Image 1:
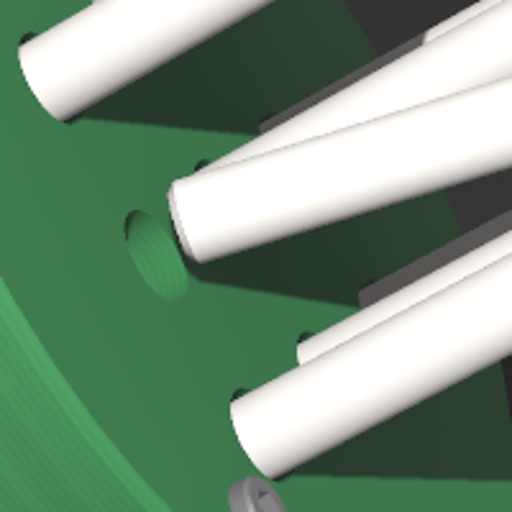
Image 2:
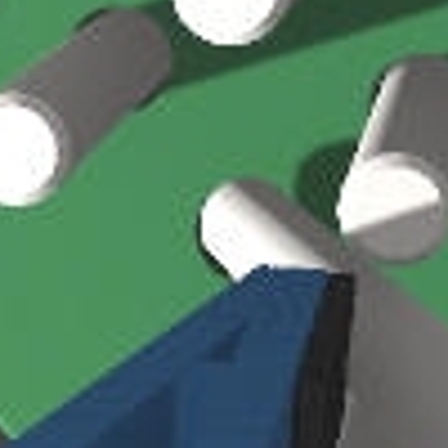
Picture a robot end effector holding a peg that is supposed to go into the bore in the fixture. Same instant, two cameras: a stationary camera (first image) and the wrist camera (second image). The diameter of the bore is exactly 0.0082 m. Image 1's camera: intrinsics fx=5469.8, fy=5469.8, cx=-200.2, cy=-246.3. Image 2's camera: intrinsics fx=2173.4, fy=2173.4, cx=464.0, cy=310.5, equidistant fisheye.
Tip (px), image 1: (179, 224)
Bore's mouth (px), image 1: (156, 256)
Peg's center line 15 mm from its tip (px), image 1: (359, 168)
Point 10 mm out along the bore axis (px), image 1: (256, 200)
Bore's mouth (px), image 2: (249, 232)
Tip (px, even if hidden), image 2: (243, 220)
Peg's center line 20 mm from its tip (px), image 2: (318, 287)
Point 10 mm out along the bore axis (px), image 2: (231, 264)
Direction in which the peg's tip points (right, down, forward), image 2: [-0.34, -0.26, 0.91]
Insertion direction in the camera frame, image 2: [0.03, -0.27, 0.96]
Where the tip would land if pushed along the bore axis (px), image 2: (248, 212)
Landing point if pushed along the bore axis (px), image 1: (152, 239)
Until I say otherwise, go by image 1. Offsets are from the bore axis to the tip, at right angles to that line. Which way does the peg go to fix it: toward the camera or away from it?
Toward the camera, 0.8 mm.
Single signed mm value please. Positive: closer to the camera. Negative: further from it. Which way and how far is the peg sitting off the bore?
-0.8
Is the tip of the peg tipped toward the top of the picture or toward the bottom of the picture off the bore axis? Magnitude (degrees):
12 degrees up
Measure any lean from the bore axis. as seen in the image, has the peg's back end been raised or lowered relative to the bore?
it's been lowered.
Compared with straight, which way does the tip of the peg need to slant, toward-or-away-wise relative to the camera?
Away from the camera
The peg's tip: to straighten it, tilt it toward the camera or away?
Away, by 18°.
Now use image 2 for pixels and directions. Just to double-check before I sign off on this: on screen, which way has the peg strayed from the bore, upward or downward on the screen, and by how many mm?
Upward, 1.6 mm
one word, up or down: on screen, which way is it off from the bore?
up
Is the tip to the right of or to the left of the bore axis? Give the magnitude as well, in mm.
0.0 mm
